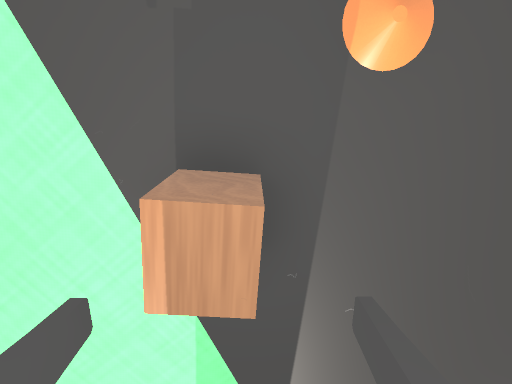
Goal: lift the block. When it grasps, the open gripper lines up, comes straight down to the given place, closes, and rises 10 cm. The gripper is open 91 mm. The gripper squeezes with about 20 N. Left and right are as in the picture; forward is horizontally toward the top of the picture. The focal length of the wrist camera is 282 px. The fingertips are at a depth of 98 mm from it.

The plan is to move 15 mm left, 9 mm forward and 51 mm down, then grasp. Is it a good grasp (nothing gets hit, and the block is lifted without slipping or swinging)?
Yes.

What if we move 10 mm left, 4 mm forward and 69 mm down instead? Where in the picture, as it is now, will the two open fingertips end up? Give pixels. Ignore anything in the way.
(137, 226) and (295, 226)

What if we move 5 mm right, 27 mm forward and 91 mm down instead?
(170, 177) and (315, 177)

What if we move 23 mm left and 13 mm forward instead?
(13, 281) and (287, 280)

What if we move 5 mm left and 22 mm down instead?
(108, 277) and (324, 276)
